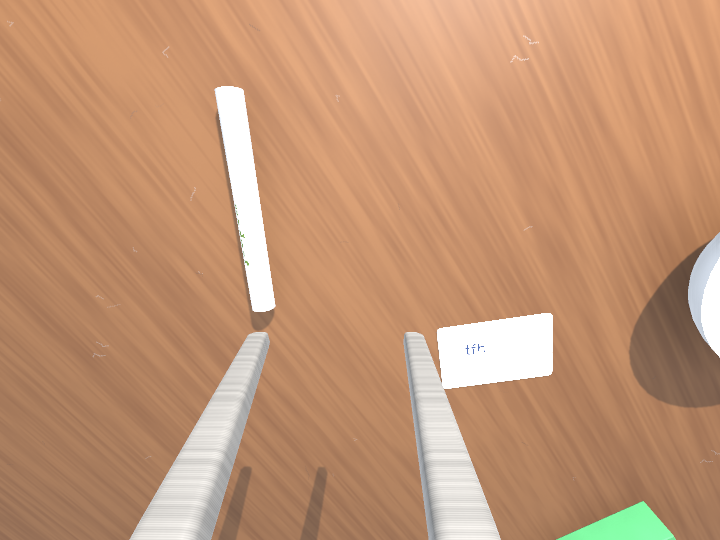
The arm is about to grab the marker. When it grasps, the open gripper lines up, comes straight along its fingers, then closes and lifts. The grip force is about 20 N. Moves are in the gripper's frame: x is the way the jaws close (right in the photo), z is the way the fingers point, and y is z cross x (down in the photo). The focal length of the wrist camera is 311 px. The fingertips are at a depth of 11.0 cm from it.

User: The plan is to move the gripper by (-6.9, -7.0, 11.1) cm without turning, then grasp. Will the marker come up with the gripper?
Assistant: No

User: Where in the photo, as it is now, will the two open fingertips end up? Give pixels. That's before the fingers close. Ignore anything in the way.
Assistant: (163, 79) and (256, 79)
